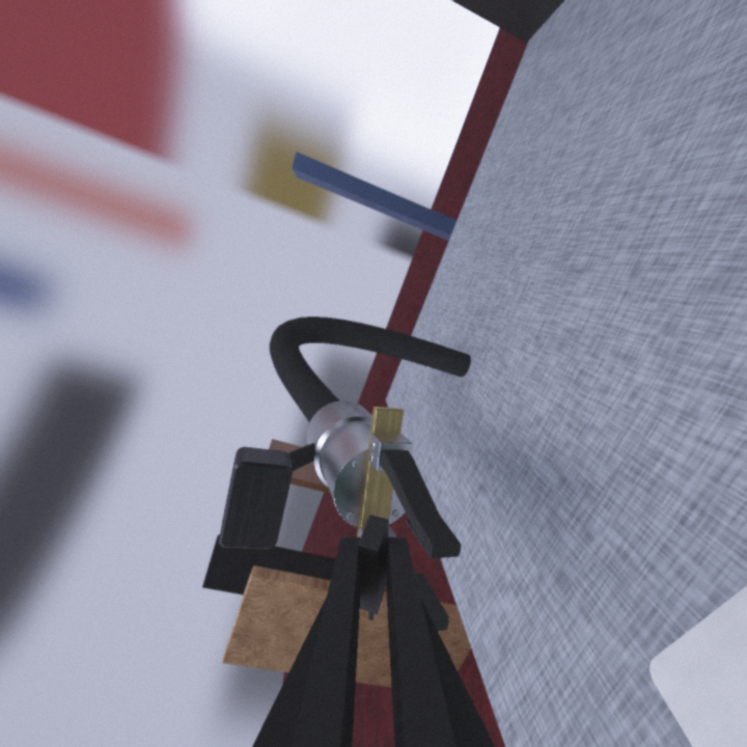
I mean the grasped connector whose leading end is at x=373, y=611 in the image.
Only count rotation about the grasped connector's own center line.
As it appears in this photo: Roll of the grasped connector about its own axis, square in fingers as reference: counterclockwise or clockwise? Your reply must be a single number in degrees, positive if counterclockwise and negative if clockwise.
-18

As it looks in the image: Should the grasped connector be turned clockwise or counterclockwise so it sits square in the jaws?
Counterclockwise

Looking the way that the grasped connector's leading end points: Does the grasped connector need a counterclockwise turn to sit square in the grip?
Yes
